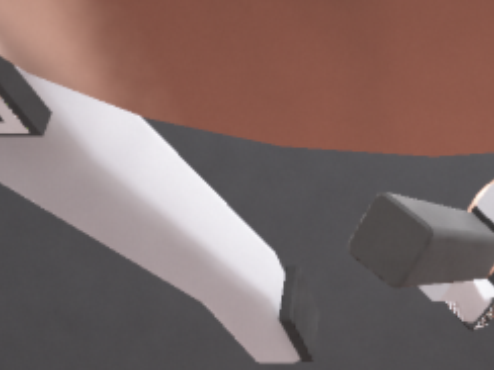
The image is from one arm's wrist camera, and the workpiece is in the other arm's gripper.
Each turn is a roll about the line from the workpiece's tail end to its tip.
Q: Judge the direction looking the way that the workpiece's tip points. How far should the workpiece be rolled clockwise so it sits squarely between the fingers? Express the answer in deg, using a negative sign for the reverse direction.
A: -6.2
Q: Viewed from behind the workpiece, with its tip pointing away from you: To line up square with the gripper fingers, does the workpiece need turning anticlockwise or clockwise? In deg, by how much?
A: anticlockwise, 6.2°
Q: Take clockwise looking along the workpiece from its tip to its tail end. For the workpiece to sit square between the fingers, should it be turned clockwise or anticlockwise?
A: clockwise
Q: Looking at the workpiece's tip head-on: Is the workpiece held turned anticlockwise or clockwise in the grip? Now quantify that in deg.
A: anticlockwise, 6.2°
